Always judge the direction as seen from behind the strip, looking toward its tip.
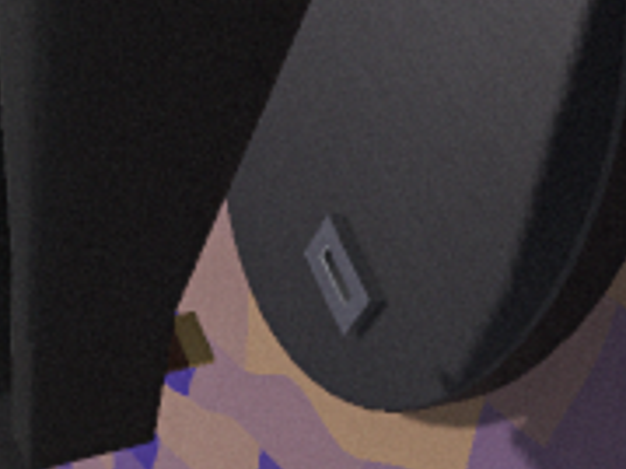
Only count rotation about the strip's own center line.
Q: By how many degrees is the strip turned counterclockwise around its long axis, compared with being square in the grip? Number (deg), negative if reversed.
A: -19
